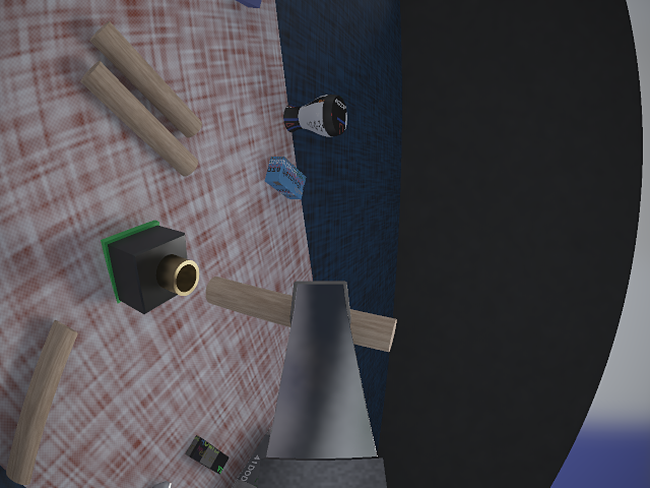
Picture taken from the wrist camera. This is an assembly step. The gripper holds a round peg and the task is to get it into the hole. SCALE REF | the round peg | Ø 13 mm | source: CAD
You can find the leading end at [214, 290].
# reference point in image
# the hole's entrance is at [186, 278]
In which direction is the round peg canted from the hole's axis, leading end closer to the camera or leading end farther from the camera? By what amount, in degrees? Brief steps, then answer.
If it were straight, the round peg would be seen about 52° from end-on
It's seen about 56° from end-on
Its rear end leans 56 - 52 = 4° farther from the camera, so its leading end points closer to the camera
So: 4° closer

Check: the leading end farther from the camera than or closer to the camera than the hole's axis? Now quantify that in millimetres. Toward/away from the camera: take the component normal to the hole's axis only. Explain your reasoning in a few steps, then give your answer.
Leading end at [214, 290], hole at [186, 278]
Gap along the axis ≈ 14.8 mm
Pushed straight in, it lands at [191, 281]
Its miss has a component of 5.9 px farther from the camera
Scale that way ≈ 1.38 px/mm
Offset = 5.9 / 1.38 = 4.3 mm
So: 4.3 mm farther

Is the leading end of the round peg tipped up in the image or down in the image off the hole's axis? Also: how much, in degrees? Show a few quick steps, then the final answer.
Leading end at [214, 290]
50 mm back along its center line: [314, 317]
If it were straight, that would be at [310, 323]
The difference has a component of 7.3 px up in the image
At about 2.5 px/mm, that's 7.3 / 2.5 = 2.9 mm
Its rear end leans asin(2.9 / 50) = 3° that way, so its leading end points down in the image
So: 3° down

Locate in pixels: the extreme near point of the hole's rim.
[177, 274]

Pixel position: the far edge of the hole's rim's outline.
[195, 281]

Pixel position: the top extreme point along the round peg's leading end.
[218, 276]

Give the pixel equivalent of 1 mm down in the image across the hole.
2.1

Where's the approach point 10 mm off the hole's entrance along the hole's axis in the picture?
[201, 284]

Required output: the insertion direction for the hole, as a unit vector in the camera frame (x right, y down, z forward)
[-0.91, -0.21, 0.36]

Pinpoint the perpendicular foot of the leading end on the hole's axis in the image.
[209, 286]

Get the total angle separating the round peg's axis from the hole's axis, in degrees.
5
